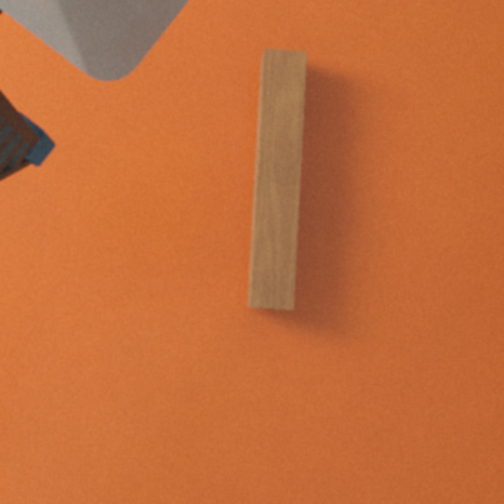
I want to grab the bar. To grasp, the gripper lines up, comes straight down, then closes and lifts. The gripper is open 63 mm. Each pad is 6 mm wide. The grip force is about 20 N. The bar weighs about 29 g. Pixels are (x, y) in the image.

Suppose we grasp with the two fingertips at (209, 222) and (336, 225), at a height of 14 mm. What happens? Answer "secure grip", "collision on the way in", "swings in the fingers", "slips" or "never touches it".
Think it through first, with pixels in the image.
Way in: clear.
The fingers overlap it by 4 mm from their tips.
Width at the pads: 21 mm
Once gripped, the pads press on it head-on.
Weight: about 29 g
Center of mass: (276, 180), 23 mm horizontally from the middle of where it's gripped
The pads can hold that.
Answer: secure grip
